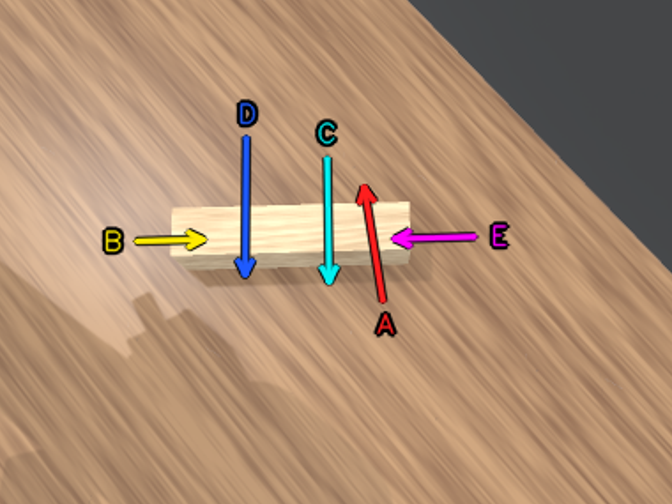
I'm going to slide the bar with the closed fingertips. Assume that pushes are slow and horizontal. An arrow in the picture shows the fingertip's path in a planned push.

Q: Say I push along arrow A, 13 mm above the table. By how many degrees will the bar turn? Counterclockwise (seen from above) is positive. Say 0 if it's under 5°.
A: 44
